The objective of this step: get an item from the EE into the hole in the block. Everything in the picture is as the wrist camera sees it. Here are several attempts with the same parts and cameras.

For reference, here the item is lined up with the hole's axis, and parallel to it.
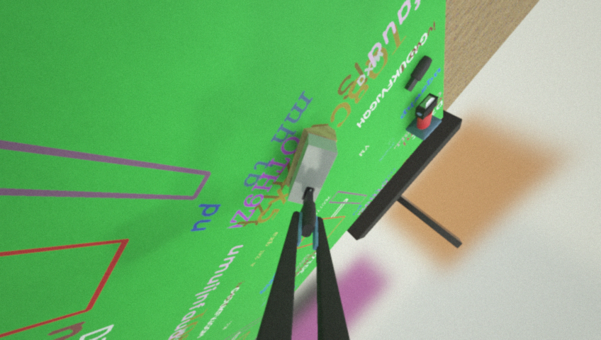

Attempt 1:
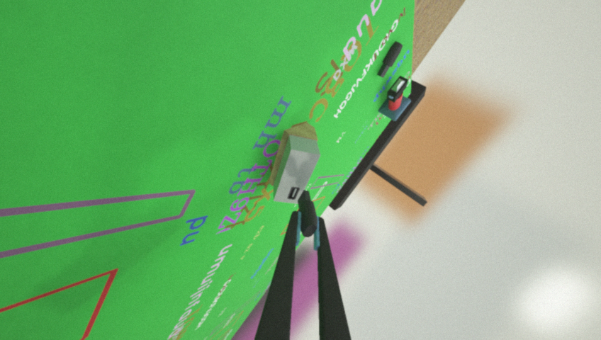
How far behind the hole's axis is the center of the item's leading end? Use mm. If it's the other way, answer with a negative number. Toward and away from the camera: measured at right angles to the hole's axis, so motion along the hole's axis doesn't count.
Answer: -4
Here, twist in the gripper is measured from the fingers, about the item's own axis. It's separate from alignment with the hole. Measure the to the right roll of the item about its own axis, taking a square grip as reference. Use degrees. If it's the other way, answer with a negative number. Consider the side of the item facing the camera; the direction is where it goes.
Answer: 6
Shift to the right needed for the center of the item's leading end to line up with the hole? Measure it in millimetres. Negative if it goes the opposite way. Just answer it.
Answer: -7
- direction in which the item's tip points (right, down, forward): [-0.12, -0.61, 0.78]
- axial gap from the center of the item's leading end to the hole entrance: 7 mm
